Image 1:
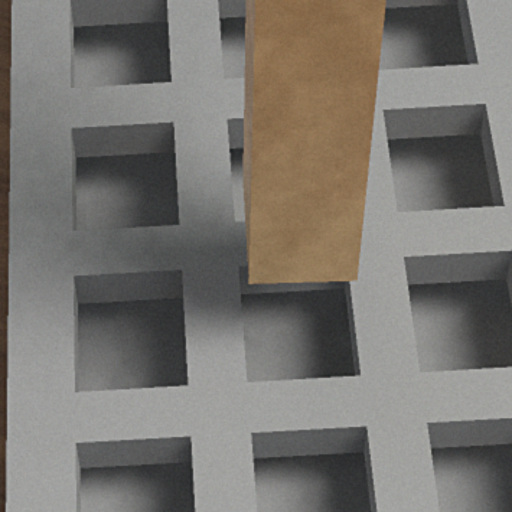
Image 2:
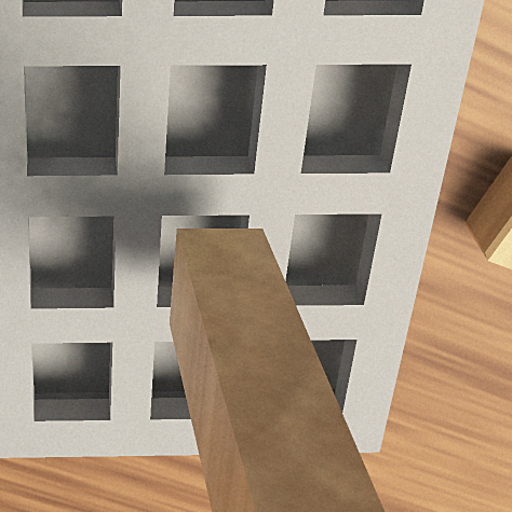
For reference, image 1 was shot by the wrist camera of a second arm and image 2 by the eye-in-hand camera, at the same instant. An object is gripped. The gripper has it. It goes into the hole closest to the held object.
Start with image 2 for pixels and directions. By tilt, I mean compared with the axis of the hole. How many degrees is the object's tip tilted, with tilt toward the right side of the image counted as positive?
-2°
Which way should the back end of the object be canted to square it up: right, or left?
It should be canted left.
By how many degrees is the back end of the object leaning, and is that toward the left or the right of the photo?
2°, toward the right.
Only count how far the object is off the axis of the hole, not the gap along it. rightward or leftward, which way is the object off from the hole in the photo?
rightward
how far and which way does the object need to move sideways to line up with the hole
1.5 mm left
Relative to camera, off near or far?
Near
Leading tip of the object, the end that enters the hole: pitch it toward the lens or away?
Toward the lens
